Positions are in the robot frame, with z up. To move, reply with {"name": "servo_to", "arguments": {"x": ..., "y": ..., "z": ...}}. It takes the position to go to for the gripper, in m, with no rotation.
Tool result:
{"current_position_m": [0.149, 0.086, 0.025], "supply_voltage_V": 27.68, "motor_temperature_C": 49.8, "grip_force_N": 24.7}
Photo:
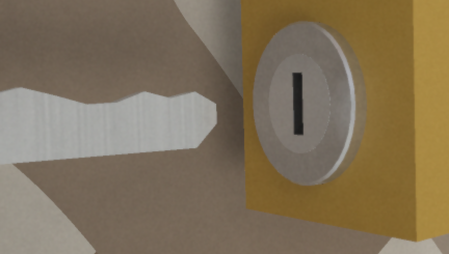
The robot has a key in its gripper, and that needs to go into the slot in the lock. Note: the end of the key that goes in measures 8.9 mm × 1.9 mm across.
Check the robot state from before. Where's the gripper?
[0.149, 0.086, 0.025]
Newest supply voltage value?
27.68 V
